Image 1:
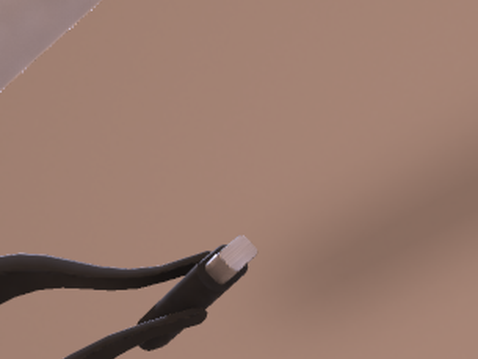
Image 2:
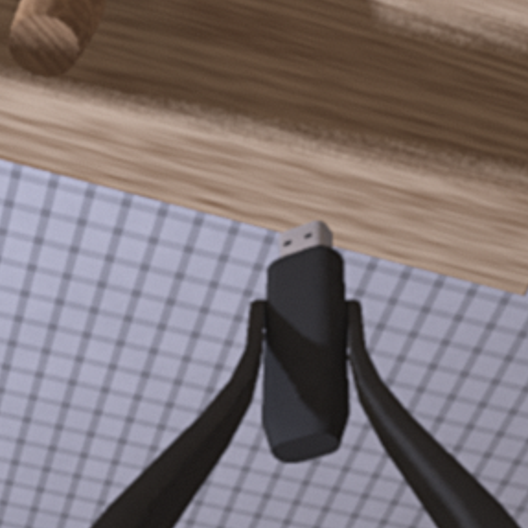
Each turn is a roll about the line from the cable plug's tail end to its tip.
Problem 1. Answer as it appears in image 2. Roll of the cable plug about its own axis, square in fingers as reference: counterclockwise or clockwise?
Counterclockwise
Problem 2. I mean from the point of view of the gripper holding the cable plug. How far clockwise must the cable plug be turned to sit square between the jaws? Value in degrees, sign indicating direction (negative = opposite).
28
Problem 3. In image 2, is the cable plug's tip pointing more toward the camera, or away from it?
Away
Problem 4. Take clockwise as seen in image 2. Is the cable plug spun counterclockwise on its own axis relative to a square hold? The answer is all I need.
Yes
